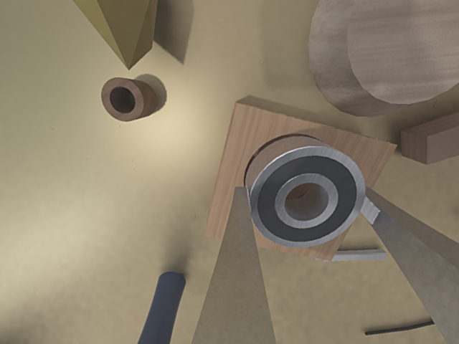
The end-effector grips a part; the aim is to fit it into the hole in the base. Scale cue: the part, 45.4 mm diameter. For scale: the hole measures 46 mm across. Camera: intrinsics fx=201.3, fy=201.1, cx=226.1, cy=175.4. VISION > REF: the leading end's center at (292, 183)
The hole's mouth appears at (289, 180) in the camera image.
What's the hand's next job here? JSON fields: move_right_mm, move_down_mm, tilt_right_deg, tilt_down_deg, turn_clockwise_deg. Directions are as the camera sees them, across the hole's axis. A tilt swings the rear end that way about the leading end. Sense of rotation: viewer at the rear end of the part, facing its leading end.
{"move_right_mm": -0.1, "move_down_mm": -0.1, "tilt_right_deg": 0, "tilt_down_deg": 0, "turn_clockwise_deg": 0}
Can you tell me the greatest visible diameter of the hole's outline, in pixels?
96
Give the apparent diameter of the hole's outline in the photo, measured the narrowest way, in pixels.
82
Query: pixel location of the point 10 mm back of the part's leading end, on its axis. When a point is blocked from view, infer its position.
(299, 193)
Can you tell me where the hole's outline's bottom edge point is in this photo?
(284, 219)
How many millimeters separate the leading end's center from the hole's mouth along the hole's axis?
4 mm
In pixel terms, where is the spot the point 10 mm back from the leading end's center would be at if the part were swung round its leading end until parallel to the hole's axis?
(299, 193)
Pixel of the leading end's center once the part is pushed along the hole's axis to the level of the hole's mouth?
(290, 180)
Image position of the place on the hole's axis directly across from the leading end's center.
(292, 183)
